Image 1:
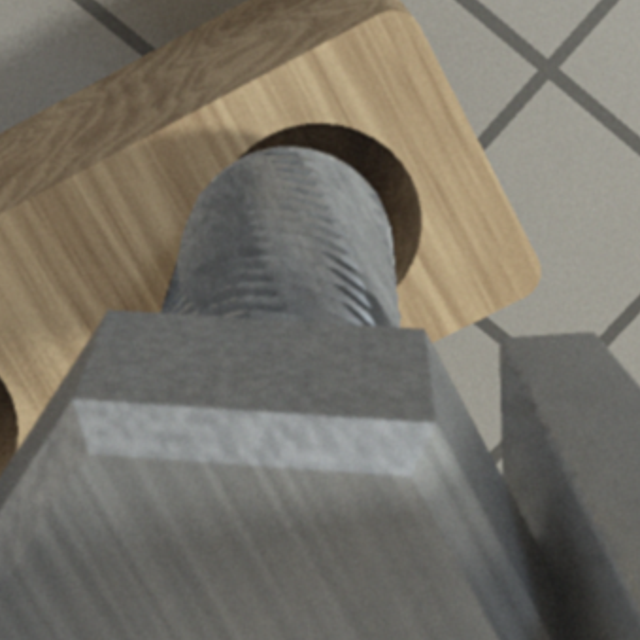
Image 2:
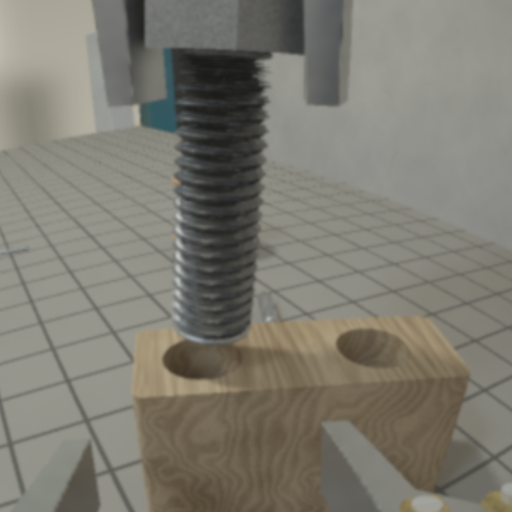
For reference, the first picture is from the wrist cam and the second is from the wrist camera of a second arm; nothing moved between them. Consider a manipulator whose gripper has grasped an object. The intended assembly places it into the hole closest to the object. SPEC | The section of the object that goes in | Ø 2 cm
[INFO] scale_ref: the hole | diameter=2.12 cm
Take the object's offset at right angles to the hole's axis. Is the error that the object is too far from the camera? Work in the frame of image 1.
No
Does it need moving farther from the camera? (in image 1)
Yes.
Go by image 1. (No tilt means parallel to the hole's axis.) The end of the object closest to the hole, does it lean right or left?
It leans right.
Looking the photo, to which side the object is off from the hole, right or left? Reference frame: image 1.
Left
